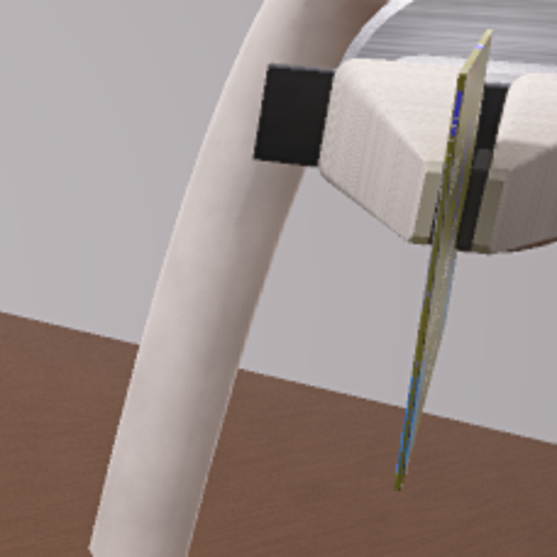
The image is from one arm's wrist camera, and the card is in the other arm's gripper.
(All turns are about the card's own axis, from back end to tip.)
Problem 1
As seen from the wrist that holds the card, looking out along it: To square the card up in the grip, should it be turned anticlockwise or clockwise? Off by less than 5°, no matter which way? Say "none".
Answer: none
